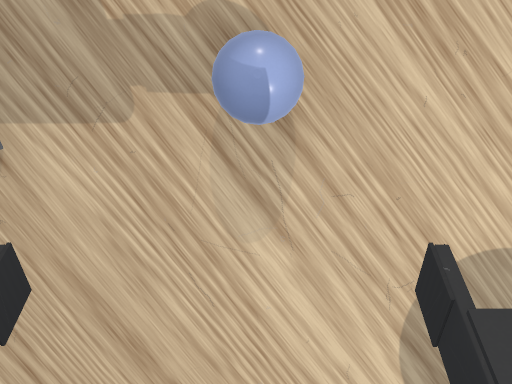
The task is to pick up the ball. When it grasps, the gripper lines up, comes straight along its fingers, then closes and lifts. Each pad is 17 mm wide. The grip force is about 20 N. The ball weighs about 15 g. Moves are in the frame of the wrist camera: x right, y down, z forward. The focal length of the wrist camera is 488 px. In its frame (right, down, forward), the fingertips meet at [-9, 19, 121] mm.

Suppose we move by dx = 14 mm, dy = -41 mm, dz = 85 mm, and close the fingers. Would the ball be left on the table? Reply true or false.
true

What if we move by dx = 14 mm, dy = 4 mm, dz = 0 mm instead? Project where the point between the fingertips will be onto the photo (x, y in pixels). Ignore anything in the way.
[278, 282]

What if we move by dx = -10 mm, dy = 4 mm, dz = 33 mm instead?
[198, 262]

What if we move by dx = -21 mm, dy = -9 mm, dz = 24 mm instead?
[156, 225]
